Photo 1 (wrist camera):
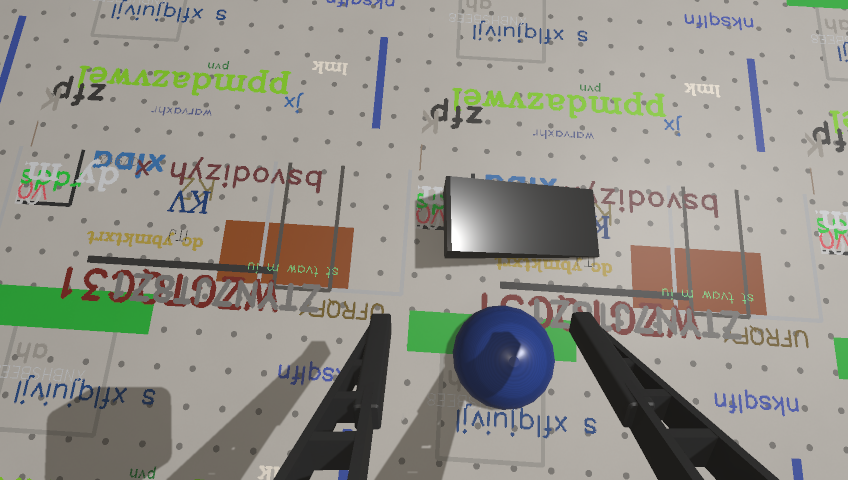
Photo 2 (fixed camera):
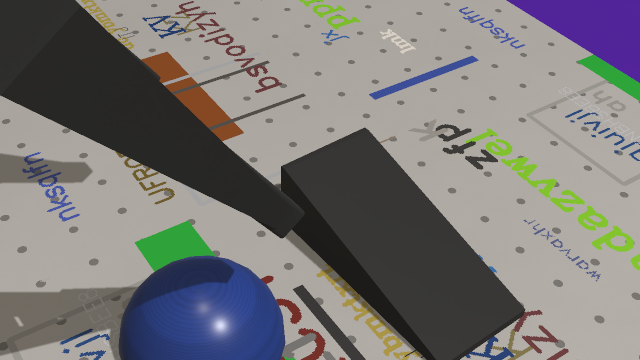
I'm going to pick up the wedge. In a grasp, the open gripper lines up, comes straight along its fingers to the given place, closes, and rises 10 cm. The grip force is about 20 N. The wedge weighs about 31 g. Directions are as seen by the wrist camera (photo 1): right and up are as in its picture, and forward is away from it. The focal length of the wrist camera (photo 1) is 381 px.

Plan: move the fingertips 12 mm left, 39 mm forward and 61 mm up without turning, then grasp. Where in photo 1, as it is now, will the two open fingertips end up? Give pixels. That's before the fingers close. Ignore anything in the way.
(372, 167) and (510, 166)

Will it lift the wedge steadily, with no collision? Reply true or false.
false
